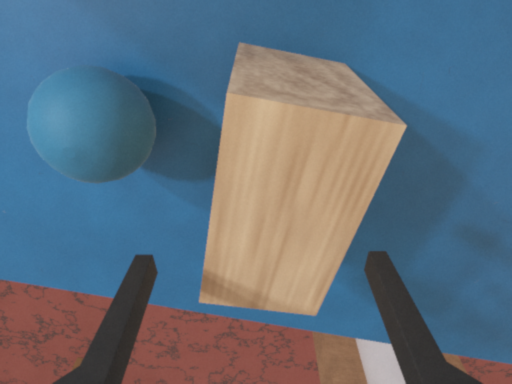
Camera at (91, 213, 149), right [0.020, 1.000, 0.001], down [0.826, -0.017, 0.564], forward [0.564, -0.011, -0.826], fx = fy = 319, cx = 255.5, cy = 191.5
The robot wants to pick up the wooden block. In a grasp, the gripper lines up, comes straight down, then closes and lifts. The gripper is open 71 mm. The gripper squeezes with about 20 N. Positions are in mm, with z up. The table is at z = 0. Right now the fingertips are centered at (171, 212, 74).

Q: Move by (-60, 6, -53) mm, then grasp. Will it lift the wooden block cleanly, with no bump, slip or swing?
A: No.

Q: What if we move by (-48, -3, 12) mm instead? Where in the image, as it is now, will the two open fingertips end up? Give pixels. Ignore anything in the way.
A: (86, 153) and (409, 148)

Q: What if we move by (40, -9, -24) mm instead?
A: (166, 286) and (318, 283)

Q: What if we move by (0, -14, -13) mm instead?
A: (126, 238) and (317, 235)

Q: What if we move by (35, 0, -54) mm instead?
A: (194, 235) and (326, 233)
